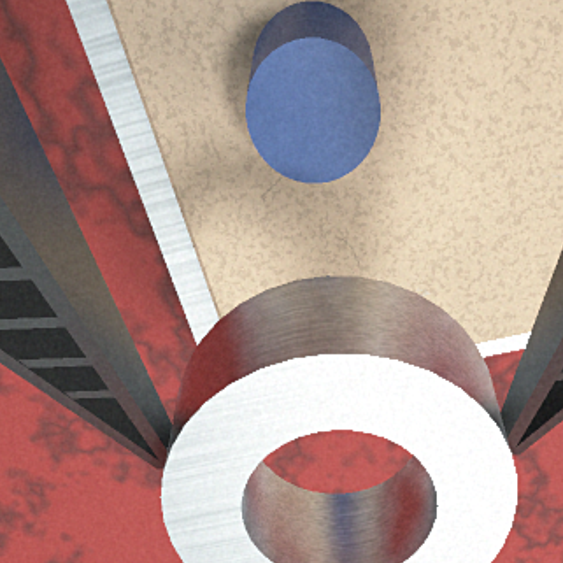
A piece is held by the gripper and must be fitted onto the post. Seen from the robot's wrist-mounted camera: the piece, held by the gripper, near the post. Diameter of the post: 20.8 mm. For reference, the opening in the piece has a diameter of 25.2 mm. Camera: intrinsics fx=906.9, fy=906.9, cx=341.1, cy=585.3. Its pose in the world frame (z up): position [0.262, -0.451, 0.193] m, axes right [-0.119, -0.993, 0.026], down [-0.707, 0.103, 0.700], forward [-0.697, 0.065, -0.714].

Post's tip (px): (313, 114)
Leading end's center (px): (336, 425)
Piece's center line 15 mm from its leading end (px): (339, 490)
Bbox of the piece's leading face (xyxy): [177, 275, 494, 542]
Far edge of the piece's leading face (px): (338, 542)
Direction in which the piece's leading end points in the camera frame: [-0.03, -0.70, 0.71]
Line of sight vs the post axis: 17 degrees
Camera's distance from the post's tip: 15.8 cm
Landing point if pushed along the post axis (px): (331, 289)
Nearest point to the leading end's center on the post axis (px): (314, 227)

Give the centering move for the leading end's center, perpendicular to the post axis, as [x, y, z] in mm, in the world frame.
[28.8, -0.9, 0.0]

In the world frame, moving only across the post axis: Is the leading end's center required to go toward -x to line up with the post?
No

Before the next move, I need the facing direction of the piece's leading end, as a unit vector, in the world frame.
[0.00, 0.00, -1.00]

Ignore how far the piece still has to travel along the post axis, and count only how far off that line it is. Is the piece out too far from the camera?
Yes

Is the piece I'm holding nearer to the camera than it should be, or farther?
It's farther than it should be.
